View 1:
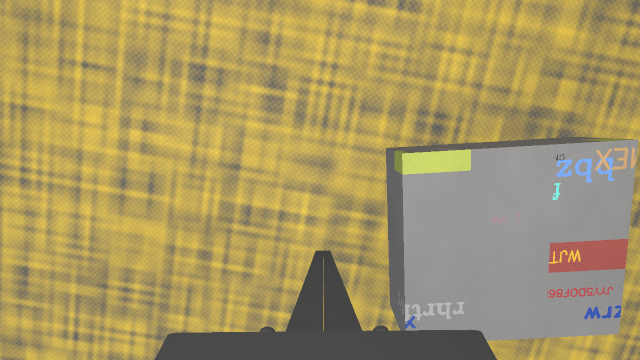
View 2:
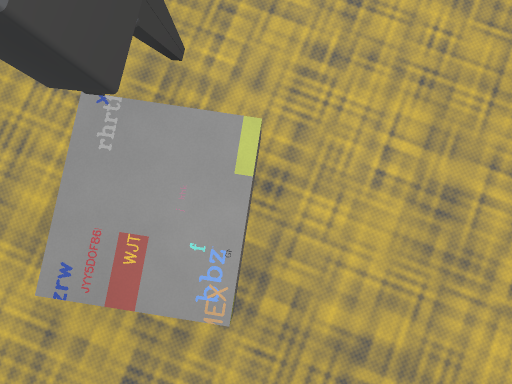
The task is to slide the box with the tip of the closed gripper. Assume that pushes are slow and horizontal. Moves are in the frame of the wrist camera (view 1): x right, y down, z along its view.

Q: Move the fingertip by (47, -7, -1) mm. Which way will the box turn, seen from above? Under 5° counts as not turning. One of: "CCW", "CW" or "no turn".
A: no turn
